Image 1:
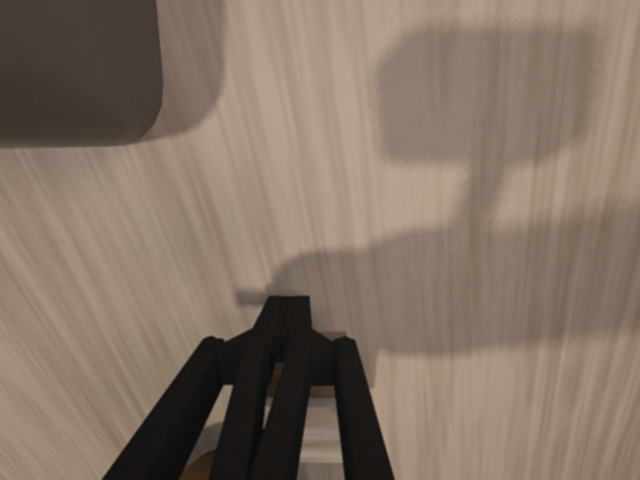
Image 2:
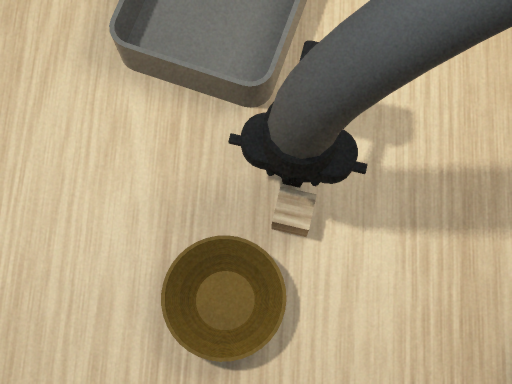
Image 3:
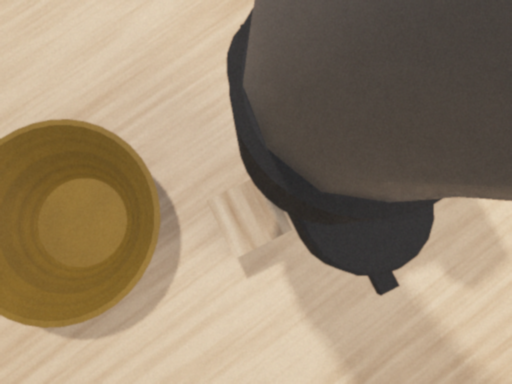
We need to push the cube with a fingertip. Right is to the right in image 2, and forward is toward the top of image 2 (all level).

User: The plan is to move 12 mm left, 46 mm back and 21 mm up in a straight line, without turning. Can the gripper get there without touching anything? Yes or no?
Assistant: No
